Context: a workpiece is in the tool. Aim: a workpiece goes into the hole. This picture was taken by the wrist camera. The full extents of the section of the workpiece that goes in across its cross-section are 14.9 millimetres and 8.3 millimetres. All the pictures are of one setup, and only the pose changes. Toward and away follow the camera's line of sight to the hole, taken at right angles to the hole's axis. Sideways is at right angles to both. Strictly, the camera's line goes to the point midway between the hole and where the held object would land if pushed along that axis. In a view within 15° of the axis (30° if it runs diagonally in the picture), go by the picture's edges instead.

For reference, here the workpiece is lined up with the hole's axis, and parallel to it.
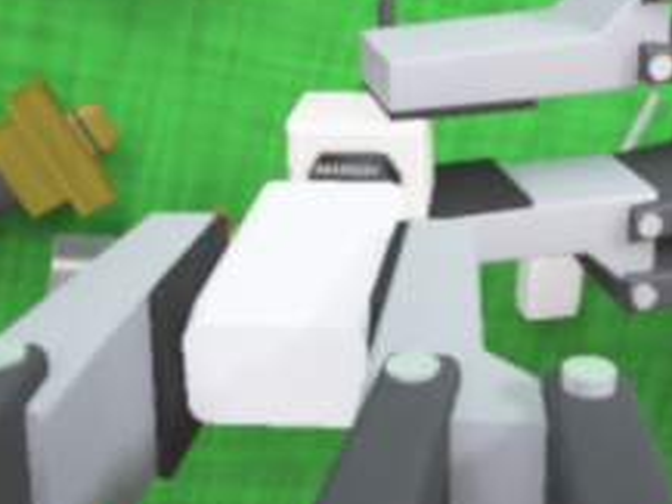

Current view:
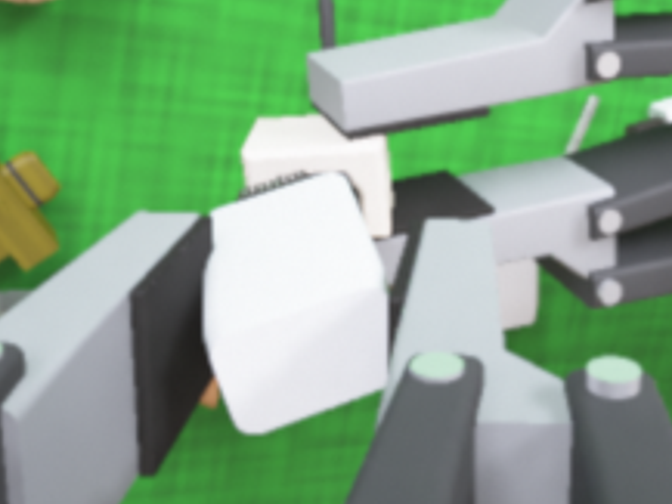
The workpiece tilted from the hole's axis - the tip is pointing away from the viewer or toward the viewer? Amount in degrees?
Away, 6°

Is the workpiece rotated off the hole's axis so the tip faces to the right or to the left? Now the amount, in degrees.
Left, 10°

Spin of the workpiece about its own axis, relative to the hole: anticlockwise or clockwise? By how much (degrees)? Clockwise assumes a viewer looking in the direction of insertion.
Anticlockwise, 11°
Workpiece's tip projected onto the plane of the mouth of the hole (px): [281, 194]

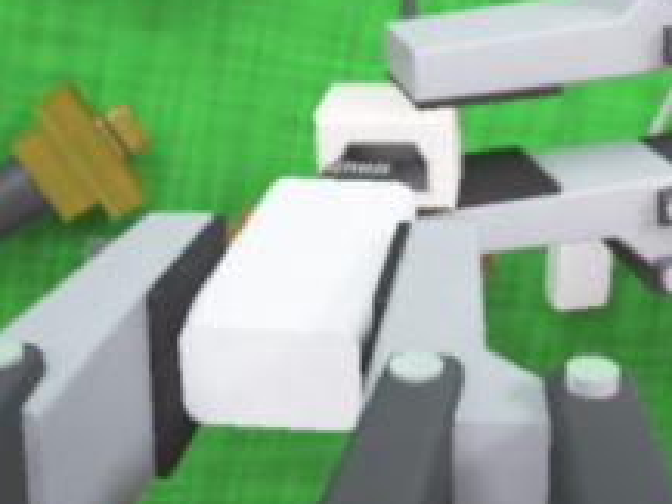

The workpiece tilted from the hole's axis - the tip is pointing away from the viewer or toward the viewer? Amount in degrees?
Toward, 1°

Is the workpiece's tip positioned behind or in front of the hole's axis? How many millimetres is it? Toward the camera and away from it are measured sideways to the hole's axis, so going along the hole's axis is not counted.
Behind, 1.6 mm

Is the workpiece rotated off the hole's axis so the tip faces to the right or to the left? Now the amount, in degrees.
Right, 2°

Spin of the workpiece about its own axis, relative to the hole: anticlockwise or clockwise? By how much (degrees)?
Clockwise, 2°
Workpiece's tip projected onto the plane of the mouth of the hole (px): [366, 172]

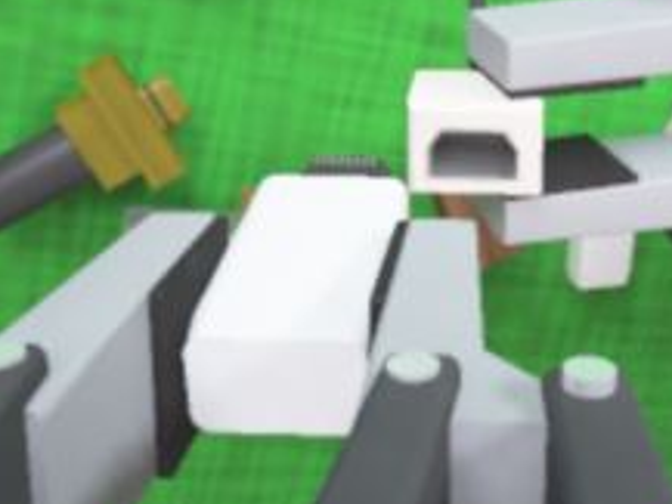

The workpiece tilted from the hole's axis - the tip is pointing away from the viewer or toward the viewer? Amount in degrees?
Toward, 2°

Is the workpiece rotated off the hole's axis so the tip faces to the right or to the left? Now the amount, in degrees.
0°

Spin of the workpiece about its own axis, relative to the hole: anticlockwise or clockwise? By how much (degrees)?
0°
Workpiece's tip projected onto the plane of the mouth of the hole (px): [357, 152]

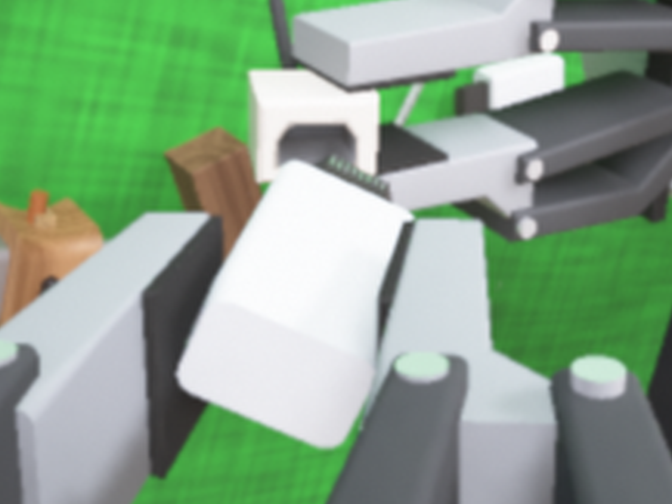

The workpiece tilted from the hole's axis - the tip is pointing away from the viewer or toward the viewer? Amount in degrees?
Away, 9°

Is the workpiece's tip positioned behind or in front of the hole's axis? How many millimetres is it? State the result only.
In front, 4.7 mm

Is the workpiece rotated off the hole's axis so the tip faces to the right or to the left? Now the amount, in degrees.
Right, 17°

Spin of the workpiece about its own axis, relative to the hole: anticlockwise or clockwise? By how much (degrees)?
Clockwise, 22°
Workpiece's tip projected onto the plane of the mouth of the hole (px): [318, 119]

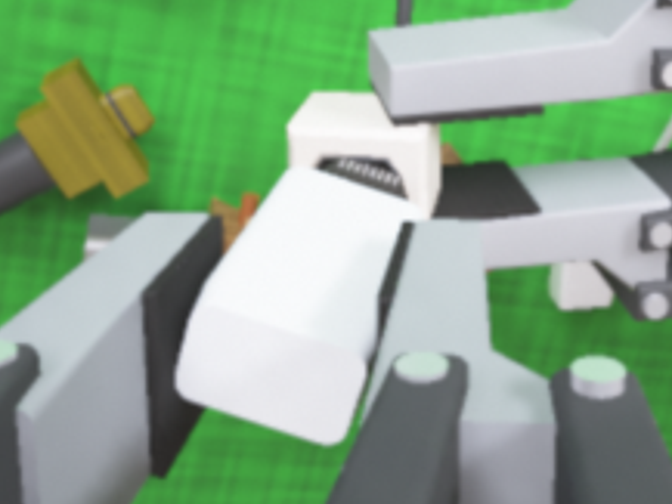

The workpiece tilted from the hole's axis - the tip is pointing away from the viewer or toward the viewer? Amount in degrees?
Away, 1°

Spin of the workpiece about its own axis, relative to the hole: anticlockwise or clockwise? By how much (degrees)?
Clockwise, 17°
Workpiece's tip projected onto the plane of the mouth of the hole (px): [367, 183]

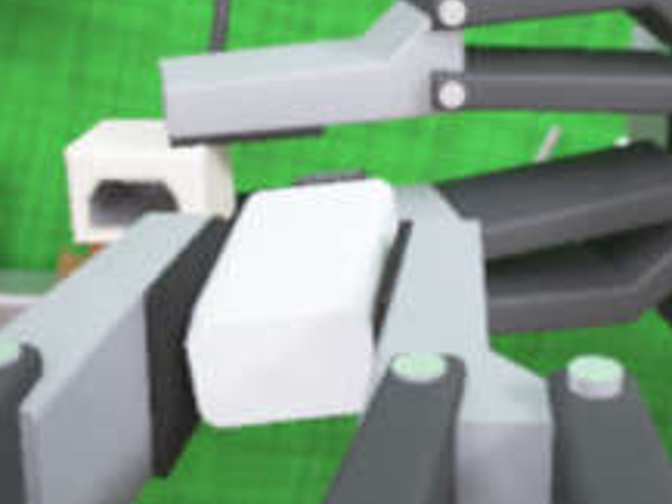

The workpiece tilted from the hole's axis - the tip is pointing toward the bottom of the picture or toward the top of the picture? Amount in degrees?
0°

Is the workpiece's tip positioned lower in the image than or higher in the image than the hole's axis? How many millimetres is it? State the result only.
Higher, 3.1 mm

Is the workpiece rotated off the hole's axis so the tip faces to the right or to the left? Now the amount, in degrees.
Left, 4°

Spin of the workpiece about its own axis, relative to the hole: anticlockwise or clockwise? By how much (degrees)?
Anticlockwise, 7°
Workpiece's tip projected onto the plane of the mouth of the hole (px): [336, 188]

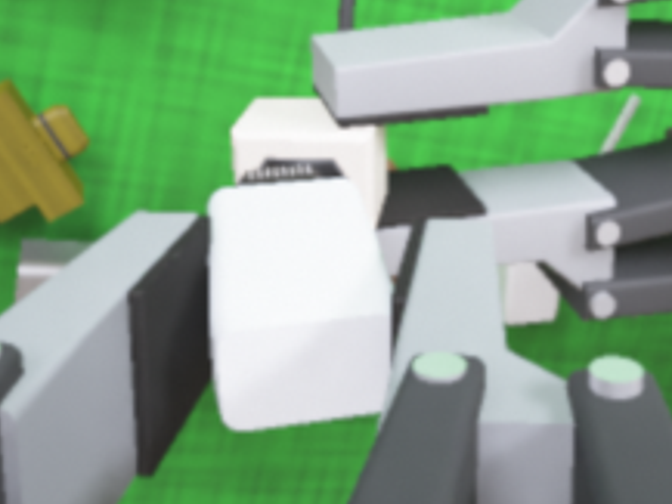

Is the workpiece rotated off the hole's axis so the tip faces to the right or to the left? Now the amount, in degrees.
Left, 14°

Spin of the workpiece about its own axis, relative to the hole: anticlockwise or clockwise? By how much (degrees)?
0°
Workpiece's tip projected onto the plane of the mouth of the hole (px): [283, 185]
